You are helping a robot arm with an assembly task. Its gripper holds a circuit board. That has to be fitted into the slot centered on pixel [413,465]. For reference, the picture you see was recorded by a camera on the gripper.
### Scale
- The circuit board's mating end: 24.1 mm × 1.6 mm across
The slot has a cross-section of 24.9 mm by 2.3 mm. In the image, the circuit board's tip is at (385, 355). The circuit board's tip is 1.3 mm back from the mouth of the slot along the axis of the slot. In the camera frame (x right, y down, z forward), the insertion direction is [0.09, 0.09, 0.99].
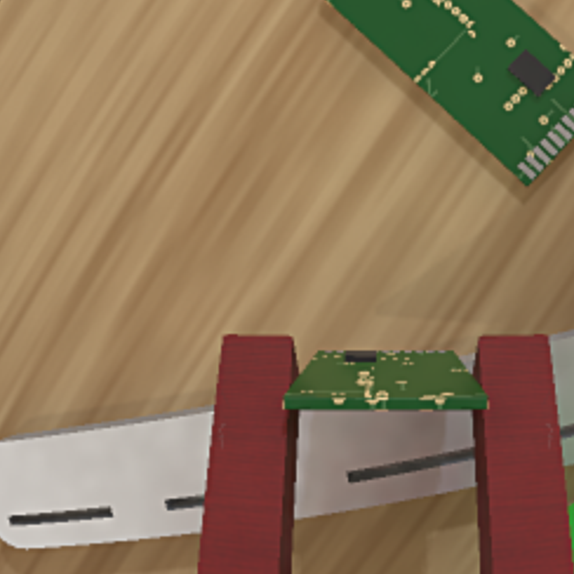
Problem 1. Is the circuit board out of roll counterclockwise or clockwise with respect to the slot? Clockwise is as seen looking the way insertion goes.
Clockwise

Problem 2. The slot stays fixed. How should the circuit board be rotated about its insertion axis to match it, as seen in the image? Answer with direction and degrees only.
counterclockwise 12.7 degrees

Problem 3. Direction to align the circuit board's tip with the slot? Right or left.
Right

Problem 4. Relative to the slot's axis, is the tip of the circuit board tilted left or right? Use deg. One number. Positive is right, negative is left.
-5.2

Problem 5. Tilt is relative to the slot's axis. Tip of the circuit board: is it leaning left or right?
Left.

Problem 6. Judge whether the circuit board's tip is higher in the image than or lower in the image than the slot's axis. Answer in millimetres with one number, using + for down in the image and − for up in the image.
-21.1

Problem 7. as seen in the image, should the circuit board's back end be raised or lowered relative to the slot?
it should be lowered.

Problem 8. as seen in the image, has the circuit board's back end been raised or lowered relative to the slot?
it's been raised.
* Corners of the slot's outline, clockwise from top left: (346, 472), (478, 445), (481, 457), (349, 483)
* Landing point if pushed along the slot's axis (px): (386, 353)
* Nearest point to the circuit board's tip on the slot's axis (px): (412, 467)
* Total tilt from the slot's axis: 6.0°
